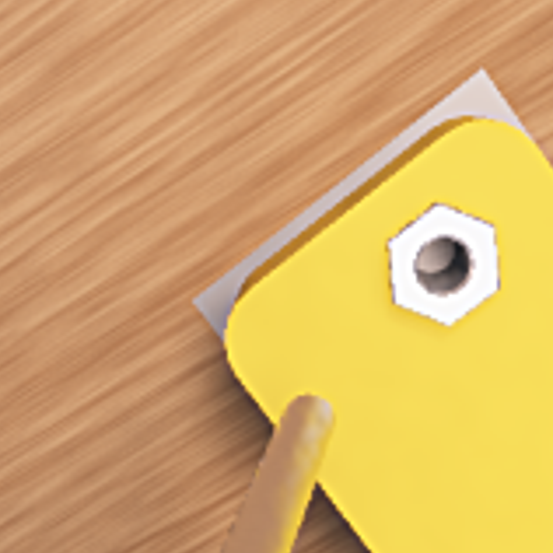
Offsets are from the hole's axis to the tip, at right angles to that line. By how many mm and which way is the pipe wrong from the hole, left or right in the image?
17.5 mm left
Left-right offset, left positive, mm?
17.5 mm
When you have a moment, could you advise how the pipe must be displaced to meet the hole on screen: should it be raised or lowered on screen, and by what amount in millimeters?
Raised, 14.3 mm
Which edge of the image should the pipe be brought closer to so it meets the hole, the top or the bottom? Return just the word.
top
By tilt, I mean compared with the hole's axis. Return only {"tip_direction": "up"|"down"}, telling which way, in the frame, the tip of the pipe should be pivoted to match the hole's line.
{"tip_direction": "down"}
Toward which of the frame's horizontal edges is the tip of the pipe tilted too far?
Toward the top edge
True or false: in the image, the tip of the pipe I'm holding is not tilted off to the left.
True
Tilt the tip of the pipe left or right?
Left
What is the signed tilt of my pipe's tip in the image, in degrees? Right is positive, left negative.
7°
